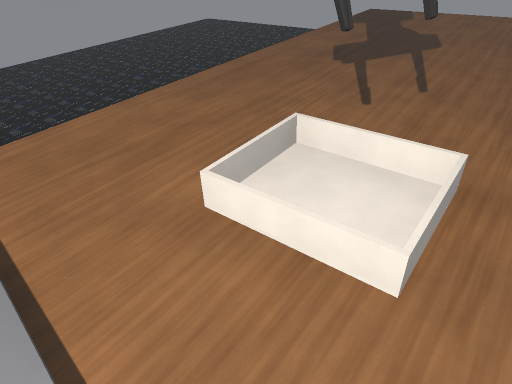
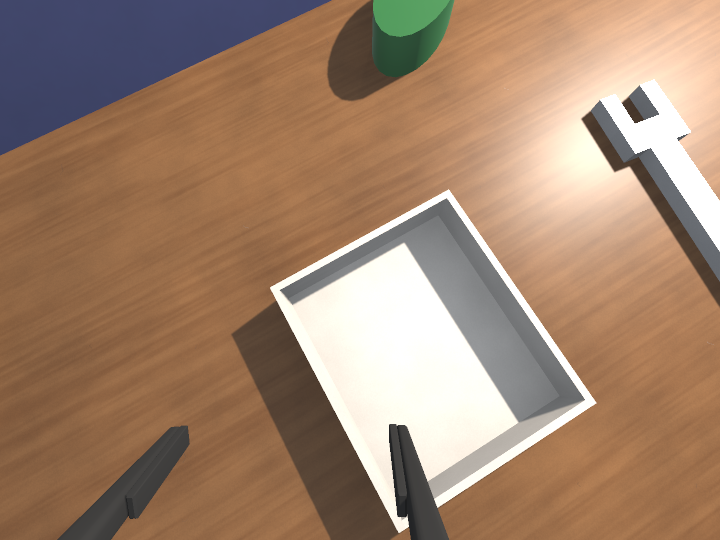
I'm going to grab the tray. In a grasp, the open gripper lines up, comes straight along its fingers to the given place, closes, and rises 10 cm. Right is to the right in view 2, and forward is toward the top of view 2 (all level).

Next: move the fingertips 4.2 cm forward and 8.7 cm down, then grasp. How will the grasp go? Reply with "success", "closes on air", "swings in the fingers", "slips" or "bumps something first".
success
